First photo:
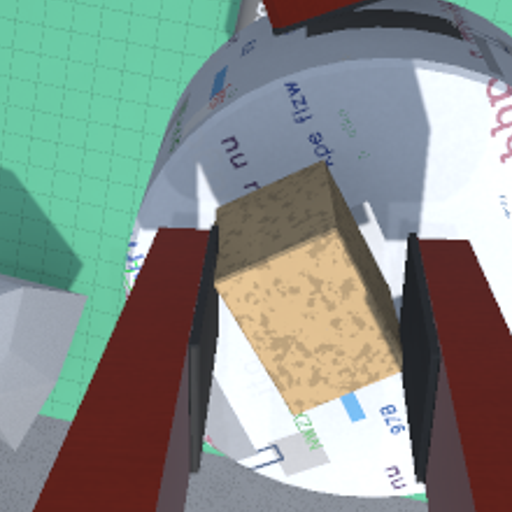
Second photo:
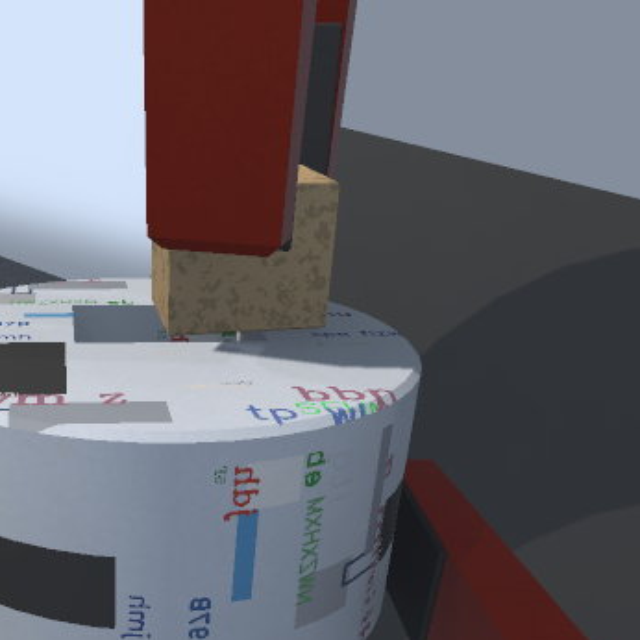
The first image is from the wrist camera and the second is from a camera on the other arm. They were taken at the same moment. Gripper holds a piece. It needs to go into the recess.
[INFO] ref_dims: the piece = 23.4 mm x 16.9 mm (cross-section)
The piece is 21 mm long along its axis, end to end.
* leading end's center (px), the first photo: x=304, y=247
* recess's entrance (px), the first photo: x=335, y=303

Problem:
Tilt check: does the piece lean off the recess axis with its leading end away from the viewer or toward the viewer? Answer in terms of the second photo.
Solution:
away

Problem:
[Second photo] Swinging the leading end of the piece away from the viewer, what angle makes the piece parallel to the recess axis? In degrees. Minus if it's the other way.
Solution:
-3
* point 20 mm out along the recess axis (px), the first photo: x=338, y=383

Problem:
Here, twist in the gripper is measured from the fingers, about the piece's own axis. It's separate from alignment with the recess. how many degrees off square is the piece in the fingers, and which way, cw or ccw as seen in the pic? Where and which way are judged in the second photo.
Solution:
28° ccw

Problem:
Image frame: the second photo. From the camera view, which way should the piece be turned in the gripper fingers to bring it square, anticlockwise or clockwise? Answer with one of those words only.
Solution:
clockwise

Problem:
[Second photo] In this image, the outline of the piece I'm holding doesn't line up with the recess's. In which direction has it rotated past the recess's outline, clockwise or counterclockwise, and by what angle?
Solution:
Counterclockwise, 2°.

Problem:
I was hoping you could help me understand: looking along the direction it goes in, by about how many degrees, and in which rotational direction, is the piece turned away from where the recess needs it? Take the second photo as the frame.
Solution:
2° counterclockwise
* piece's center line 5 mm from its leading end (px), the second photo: x=235, y=283

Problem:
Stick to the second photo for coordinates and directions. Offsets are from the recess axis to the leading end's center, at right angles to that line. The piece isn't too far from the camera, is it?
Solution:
Yes, it is.

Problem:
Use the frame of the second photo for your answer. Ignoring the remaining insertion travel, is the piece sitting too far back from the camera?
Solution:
Yes.
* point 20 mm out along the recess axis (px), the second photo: x=168, y=187
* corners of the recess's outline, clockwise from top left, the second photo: x=72, y=305, x=239, y=304, x=269, y=341, x=74, y=343
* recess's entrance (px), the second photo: x=163, y=322
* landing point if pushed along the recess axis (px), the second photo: x=233, y=320
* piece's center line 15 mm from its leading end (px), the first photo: x=311, y=303

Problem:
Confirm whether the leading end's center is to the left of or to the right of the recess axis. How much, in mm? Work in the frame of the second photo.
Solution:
11 mm right

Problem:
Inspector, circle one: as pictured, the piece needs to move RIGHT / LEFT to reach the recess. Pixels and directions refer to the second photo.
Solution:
Left
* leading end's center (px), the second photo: x=234, y=314
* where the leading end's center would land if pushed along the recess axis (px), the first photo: x=304, y=244
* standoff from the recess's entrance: 1 mm
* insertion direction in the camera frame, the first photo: [0.03, -0.45, 0.89]

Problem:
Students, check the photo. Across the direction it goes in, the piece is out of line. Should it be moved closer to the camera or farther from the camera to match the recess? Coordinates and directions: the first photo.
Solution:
Farther

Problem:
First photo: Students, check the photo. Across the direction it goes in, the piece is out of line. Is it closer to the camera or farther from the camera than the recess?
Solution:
Closer
